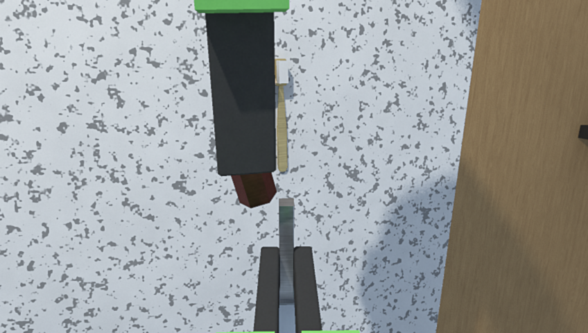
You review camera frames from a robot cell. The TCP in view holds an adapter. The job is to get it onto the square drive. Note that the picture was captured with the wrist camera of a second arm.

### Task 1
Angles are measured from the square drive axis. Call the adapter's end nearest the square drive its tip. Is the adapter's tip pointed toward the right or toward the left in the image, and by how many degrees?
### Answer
Toward the right, 13°

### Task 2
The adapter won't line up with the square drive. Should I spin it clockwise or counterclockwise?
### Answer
Spin it 9° clockwise.

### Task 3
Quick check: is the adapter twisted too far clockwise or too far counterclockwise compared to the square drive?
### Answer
counterclockwise

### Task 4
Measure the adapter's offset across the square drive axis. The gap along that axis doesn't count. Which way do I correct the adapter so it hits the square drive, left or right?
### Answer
right

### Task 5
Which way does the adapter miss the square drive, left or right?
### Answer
left

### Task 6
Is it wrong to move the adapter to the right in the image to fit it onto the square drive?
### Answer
No
